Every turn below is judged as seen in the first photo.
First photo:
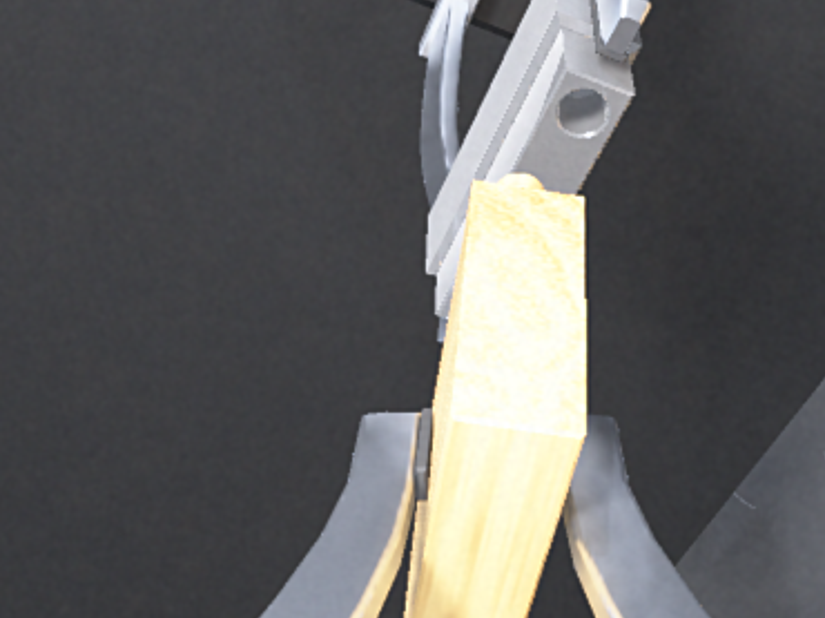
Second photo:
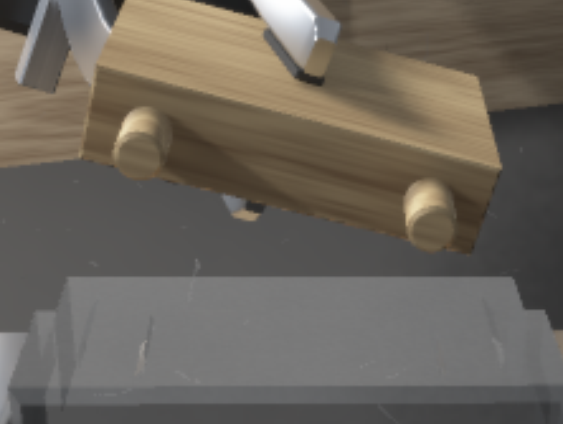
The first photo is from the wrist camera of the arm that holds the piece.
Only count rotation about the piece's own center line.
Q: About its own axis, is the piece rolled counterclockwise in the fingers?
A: no
